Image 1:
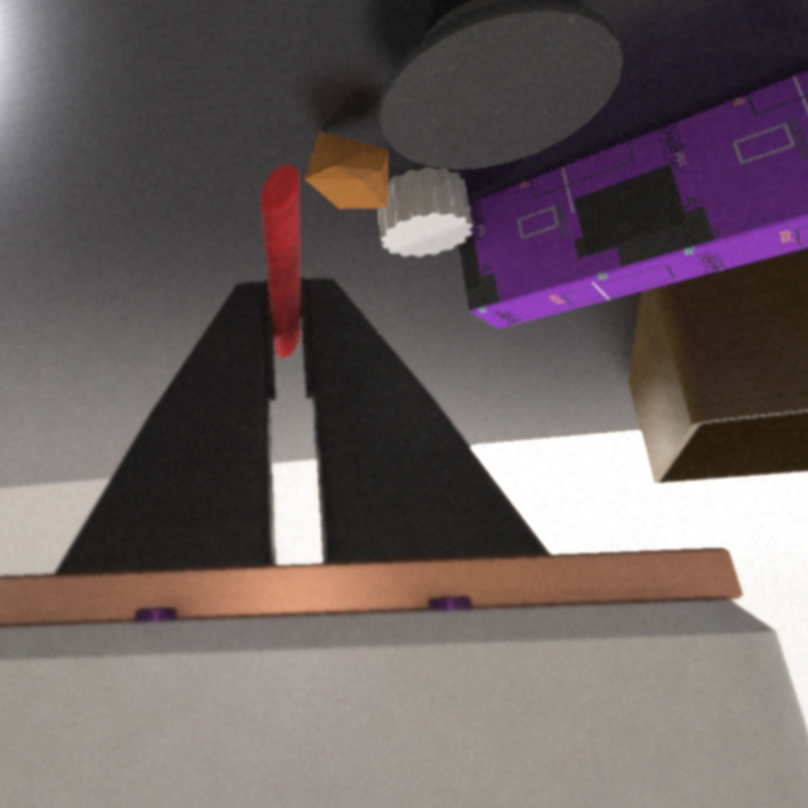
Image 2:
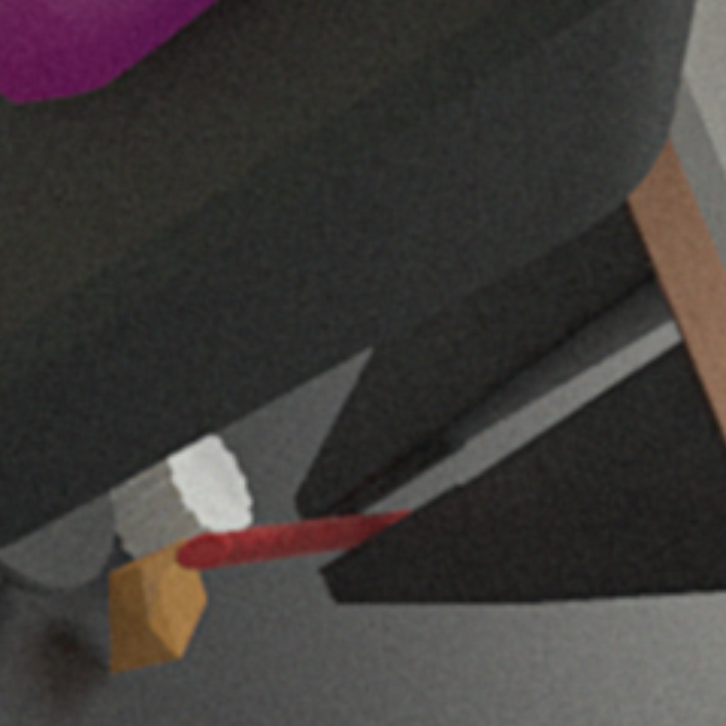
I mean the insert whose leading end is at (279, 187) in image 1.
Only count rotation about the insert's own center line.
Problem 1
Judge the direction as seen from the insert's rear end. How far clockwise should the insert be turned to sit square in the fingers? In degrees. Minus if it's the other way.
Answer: 21

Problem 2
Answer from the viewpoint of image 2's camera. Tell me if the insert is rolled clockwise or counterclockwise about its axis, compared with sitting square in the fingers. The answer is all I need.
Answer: Clockwise

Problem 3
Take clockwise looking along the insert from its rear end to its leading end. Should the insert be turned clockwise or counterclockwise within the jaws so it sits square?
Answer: Clockwise
